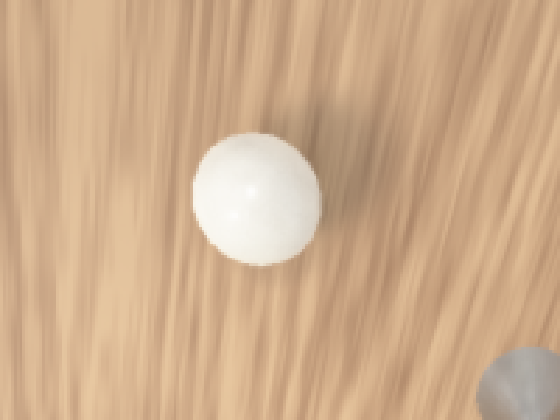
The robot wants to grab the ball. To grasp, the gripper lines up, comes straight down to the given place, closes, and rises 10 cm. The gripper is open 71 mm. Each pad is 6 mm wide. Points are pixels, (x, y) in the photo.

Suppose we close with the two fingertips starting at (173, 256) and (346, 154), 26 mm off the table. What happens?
It's held firmly, and lifts cleanly.
